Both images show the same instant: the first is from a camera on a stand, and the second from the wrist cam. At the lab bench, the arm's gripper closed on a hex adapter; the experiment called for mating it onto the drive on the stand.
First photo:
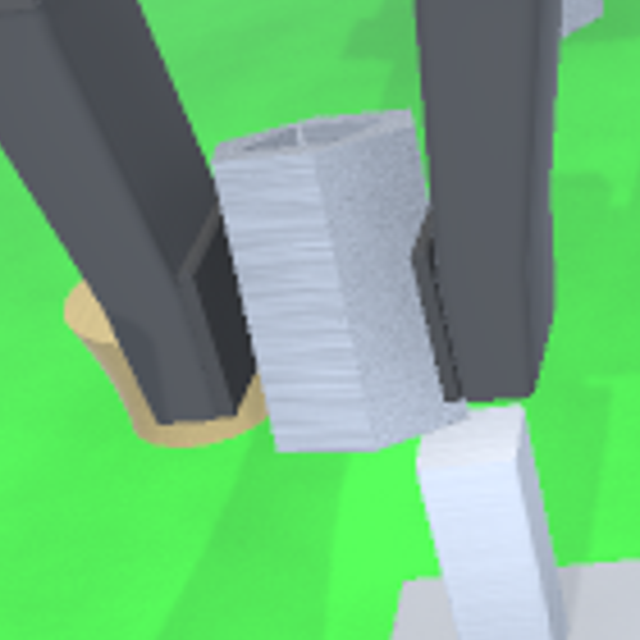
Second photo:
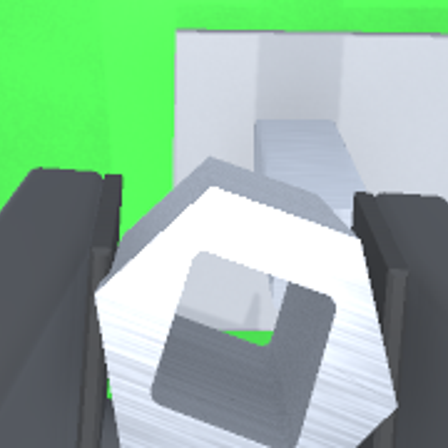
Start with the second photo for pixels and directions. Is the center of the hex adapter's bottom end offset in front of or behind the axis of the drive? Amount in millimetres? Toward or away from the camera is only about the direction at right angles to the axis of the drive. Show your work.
The second photo: leading end at (232, 272), drive at (325, 260)
The first photo: leading end at (373, 420), drive at (470, 436)
Let g be the gap along the axis, d the offset away from the second photo's camera, and s the offset to the right in the second photo
s ≈ -11.3 mm
In the second photo it looks -1.6 mm out along the axis: 0.43 g + 0.9 d + 0.09 s = -1.6
In the first photo it looks 4.6 mm out along the axis: 0.85 g - 0.53 d = 4.6
Solving: g = 3.9 mm, d = -2.5 mm
=> in front, 2.5 mm

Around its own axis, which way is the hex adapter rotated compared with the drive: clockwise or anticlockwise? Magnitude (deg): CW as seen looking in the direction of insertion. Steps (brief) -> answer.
Across its leading end, its midline runs from (131, 235) to (335, 310)
Matched to the drive, that would run from (125, 270) to (340, 275)
So it's rolled about 18° clockwise
=> clockwise, 18°

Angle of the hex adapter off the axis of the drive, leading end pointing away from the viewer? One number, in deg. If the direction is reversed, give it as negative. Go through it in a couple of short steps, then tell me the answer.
Leading end at (232, 272)
30 mm back along its center line: (241, 334)
If it were straight, that would be at (248, 424)
The difference has a component of 83.0 px toward the viewer
At about 10.77 px/mm, that's 83.0 / 10.77 = 7.7 mm
Its tail end leans asin(7.7 / 30) = 15° that way, so its leading end points away from the viewer
=> 15

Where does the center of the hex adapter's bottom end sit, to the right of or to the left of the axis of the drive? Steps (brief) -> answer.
Leading end at (232, 272), drive at (325, 260)
Gap along the axis ≈ 3.8 mm
Pushed straight on, it lands at (230, 258)
Its miss has a component of 92.4 px to the left
Scale that way ≈ 8.18 px/mm
Offset = 92.4 / 8.18 = 11.3 mm
=> left
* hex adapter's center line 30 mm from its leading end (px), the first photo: (322, 179)
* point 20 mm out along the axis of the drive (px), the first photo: (438, 295)
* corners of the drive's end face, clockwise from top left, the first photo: (426, 414), (524, 404), (515, 460), (414, 470)
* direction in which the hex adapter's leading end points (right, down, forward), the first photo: [0.16, 0.90, 0.41]
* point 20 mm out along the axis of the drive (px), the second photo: (352, 345)
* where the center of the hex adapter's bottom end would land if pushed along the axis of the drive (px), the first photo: (379, 446)

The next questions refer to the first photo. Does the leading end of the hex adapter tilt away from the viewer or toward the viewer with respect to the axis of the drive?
toward

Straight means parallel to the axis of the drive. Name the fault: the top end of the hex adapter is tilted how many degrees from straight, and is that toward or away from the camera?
15 degrees away from the camera
